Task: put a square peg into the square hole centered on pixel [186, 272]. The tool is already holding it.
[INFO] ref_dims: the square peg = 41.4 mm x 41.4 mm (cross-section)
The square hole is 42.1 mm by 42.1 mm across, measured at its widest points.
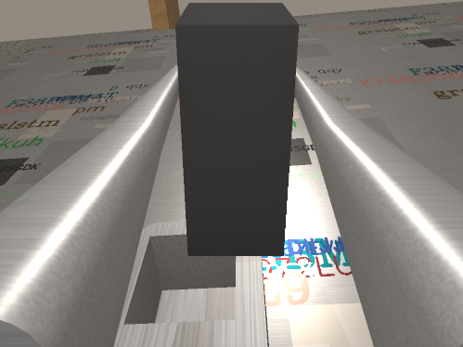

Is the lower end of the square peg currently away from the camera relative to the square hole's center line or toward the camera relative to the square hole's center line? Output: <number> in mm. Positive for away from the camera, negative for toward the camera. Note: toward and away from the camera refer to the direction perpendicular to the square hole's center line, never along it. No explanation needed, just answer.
+20.0
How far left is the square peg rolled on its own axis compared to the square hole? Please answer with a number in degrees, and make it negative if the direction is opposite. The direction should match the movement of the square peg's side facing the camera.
-1
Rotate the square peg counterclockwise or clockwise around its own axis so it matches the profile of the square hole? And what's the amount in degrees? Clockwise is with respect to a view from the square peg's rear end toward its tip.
1 deg clockwise
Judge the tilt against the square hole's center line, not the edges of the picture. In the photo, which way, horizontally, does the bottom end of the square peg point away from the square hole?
Left
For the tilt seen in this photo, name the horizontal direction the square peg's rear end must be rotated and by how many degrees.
Left, 5°
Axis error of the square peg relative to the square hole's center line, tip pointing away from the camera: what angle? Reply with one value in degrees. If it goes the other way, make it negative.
+1
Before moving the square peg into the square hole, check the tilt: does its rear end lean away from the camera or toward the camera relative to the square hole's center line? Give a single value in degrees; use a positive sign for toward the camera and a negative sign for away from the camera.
+1
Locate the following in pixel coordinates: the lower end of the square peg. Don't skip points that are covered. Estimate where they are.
[235, 220]
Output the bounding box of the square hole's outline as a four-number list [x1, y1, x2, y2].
[123, 231, 236, 324]
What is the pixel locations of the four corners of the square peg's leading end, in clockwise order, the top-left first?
[196, 191], [273, 191], [283, 256], [187, 256]
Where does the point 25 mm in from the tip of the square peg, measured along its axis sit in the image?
[235, 177]
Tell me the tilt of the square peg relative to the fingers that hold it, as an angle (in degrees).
90
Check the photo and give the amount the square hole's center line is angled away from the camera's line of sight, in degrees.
42
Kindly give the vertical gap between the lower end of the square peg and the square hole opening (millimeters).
3.8
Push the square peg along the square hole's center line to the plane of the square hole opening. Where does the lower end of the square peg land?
[235, 226]
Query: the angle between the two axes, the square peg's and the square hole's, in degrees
5
